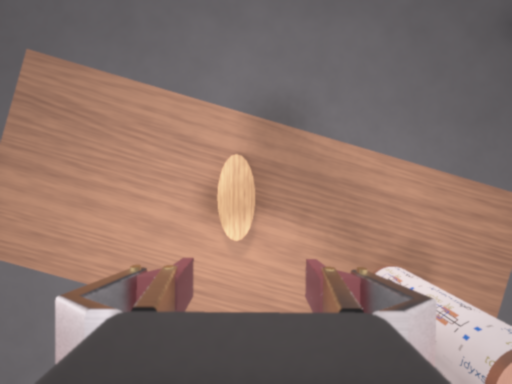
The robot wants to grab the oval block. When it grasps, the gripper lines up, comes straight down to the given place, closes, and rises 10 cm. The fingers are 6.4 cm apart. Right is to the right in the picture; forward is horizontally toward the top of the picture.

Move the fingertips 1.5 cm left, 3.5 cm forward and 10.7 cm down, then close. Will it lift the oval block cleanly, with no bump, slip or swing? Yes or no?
Yes

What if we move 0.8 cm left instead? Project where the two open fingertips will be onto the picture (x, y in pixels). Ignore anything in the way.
(179, 277) and (291, 278)

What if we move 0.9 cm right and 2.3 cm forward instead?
(210, 236) and (321, 237)
